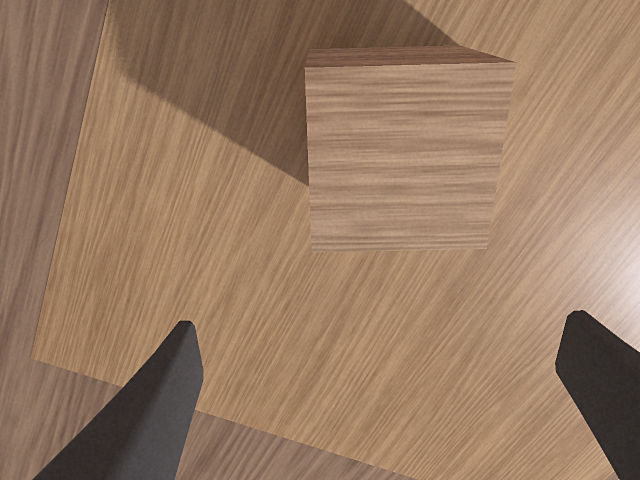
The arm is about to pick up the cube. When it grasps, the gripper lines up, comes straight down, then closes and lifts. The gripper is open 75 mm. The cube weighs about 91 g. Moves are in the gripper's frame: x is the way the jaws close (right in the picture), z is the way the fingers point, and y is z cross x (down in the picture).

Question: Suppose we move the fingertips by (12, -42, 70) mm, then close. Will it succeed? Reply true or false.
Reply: true
